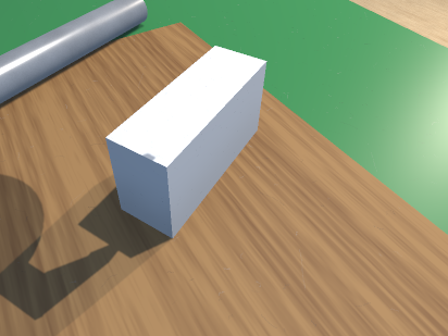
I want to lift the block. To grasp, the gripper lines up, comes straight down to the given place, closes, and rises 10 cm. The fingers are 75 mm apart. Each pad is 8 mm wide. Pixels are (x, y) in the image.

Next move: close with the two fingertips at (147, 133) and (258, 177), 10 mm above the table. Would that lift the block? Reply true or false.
true
